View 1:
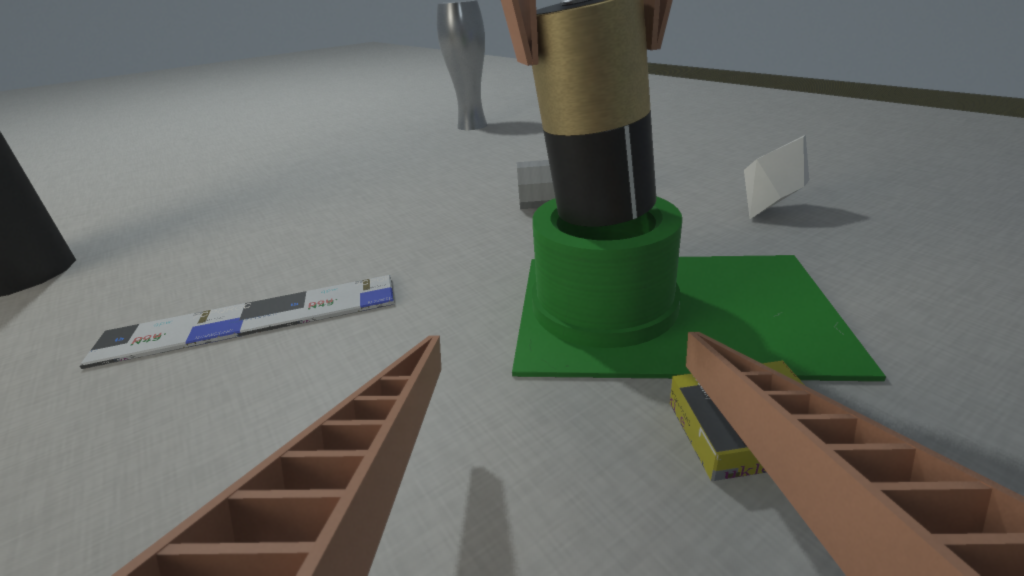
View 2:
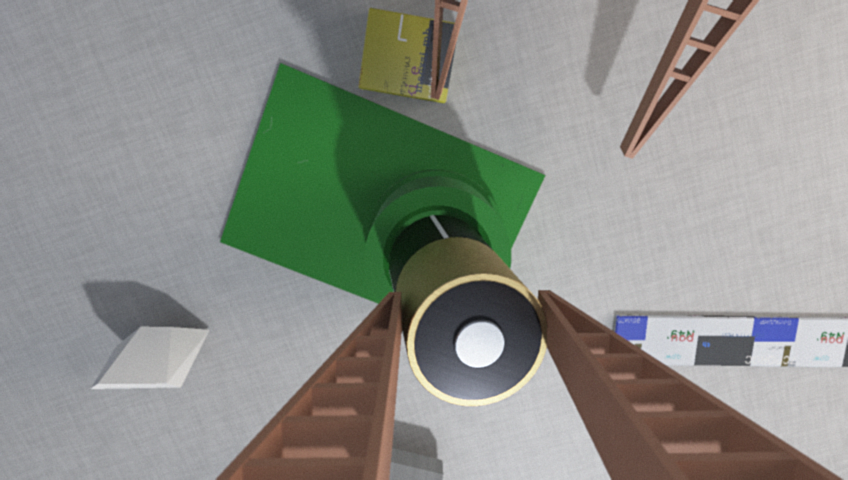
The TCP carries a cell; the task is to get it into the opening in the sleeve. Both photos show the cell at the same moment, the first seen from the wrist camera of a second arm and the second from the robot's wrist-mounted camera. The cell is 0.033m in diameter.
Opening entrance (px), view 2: (437, 259)
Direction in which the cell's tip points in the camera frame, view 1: [0.20, 0.83, 0.52]
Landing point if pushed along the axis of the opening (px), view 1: (606, 215)

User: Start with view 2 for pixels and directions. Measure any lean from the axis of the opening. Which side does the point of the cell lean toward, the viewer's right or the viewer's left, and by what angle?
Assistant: The viewer's left, 7°

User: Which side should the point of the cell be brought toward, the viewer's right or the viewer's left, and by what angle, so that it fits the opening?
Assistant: The viewer's right, 7°
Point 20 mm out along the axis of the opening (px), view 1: (606, 158)
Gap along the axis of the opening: 4 mm
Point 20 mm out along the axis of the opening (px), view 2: (439, 277)
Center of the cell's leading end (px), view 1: (606, 204)

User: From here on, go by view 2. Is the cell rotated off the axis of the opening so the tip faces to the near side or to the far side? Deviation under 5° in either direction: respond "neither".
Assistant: neither
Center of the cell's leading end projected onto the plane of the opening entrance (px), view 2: (437, 259)
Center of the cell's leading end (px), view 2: (437, 262)

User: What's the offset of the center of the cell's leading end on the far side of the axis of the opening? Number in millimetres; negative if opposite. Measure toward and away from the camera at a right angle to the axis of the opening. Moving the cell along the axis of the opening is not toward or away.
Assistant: 0
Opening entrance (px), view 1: (605, 215)

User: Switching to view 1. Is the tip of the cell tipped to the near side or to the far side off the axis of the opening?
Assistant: Far side
